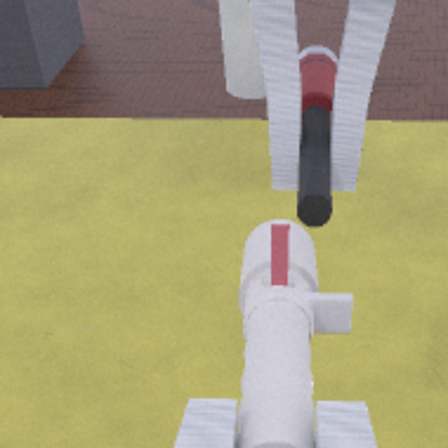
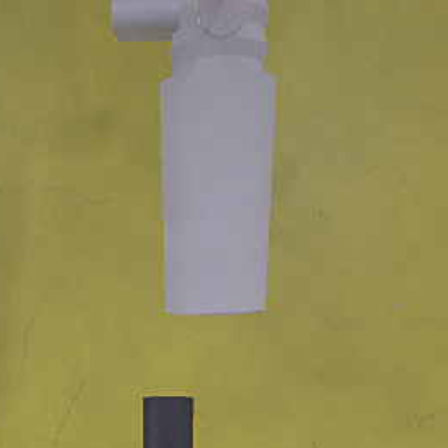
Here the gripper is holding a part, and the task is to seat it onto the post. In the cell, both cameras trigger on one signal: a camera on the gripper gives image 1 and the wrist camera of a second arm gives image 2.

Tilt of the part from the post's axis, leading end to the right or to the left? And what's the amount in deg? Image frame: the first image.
left, 1°
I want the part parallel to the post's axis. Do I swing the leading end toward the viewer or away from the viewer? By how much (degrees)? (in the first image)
toward, 10°
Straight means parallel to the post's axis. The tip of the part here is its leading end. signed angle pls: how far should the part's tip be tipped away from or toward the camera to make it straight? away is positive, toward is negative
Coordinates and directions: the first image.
-10°
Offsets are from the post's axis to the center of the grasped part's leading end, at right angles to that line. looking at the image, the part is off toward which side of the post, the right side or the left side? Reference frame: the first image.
the left side
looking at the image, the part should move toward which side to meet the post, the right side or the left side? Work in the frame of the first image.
the right side
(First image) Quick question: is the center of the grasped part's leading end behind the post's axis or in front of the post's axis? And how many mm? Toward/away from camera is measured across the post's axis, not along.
behind, 4 mm
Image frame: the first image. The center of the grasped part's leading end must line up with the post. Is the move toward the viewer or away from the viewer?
toward
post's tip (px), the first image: [314, 211]
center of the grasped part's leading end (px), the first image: [279, 254]
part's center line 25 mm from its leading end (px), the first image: [278, 299]
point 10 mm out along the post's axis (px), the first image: [314, 233]
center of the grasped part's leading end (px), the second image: [215, 311]
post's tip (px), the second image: [168, 397]
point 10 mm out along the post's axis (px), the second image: [168, 320]
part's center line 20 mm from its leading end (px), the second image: [217, 135]
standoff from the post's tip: 12 mm
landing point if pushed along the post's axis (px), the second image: [213, 396]
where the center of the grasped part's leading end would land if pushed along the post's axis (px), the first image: [281, 227]
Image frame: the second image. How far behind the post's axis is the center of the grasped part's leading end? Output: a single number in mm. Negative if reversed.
4
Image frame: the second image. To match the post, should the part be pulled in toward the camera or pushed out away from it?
Pulled in
